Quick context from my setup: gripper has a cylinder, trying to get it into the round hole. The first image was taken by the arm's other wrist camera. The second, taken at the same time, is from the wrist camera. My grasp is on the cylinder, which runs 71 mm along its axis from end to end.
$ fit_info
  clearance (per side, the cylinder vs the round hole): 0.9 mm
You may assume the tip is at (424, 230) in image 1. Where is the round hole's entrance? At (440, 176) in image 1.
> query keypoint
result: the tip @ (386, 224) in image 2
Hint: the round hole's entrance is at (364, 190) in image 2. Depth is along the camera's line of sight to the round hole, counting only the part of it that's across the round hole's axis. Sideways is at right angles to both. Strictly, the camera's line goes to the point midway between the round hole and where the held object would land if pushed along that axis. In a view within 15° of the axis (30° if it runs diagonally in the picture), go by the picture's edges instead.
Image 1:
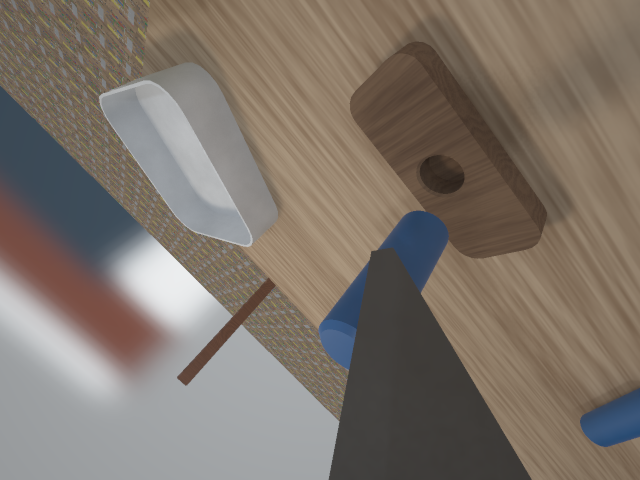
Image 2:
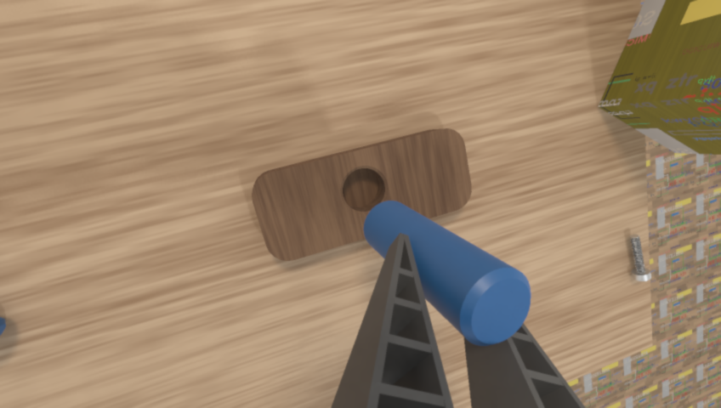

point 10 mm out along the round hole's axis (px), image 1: (433, 186)
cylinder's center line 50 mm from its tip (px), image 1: (375, 306)
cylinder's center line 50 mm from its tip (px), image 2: (454, 275)
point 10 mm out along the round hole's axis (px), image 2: (369, 193)
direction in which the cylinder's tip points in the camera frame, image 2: [-0.35, -0.26, 0.90]
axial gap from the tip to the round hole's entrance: 45 mm
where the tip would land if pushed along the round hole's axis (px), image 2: (360, 206)
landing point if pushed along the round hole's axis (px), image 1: (457, 177)
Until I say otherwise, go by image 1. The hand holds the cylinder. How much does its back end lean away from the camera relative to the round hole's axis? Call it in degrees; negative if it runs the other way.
-8.3
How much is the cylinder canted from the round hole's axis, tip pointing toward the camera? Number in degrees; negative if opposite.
-8.3
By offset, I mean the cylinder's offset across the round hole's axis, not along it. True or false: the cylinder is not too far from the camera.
True
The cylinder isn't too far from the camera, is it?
No, it isn't.
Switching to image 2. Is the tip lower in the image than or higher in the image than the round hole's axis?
lower
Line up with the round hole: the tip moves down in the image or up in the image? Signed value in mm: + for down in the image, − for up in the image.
-9
